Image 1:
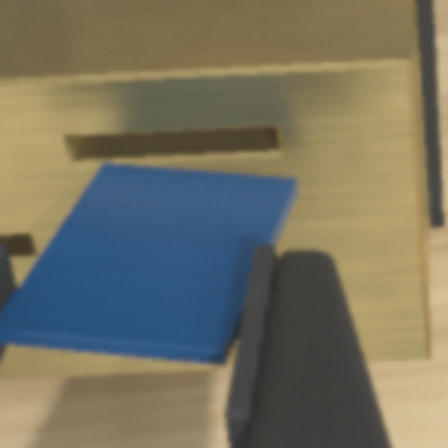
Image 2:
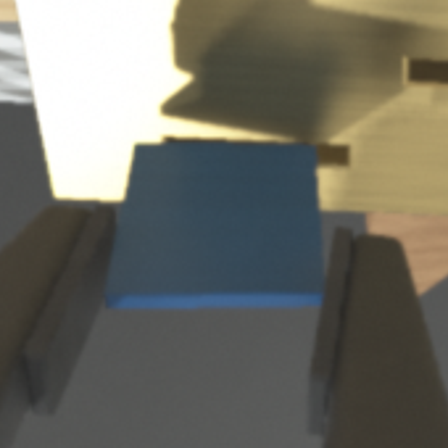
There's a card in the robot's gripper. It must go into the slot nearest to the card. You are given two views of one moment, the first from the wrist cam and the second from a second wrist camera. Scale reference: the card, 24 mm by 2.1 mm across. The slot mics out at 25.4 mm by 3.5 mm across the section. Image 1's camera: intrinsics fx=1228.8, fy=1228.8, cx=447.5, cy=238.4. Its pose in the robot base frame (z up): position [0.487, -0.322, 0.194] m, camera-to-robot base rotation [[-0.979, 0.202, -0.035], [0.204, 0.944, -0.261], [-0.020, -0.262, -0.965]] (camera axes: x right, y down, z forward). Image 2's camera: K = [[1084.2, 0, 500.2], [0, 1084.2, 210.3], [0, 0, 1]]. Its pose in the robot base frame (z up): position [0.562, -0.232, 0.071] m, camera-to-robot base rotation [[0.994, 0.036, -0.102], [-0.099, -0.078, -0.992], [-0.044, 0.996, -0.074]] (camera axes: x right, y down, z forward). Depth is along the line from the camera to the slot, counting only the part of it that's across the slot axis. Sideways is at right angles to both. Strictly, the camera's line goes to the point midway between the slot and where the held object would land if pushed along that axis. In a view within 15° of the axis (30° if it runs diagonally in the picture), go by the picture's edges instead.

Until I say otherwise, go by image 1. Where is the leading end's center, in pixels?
(200,176)

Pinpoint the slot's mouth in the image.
(173,145)

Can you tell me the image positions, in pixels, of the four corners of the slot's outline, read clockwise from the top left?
(66,138), (276,128), (279,152), (73,162)

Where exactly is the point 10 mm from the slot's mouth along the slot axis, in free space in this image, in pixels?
(159,190)

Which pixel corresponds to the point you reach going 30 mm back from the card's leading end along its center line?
(114,335)

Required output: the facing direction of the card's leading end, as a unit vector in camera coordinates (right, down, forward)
[0.13, -0.57, 0.81]

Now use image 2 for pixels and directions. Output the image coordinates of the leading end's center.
(226,148)

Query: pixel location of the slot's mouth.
(256,152)

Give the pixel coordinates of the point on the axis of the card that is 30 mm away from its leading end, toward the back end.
(218,290)

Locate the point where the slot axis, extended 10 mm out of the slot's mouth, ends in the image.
(244,192)

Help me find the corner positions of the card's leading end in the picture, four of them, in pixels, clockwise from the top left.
(133,140), (316,143), (315,156), (134,153)

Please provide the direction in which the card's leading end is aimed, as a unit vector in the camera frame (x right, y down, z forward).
[-0.17, -0.58, 0.79]

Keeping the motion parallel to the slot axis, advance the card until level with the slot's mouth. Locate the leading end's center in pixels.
(230,135)

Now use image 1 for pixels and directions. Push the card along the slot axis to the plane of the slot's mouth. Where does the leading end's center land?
(204,162)

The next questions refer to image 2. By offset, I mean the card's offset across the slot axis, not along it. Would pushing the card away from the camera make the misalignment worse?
No

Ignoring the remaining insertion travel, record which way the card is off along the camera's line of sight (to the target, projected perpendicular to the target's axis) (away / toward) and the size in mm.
Toward, 1.4 mm

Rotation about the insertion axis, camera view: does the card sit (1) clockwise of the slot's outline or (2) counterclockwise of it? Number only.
1

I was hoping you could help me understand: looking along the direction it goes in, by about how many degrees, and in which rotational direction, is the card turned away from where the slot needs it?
3.2° clockwise

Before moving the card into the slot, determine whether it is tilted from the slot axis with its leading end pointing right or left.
left

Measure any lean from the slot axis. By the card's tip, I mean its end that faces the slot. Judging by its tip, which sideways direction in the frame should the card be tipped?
Right
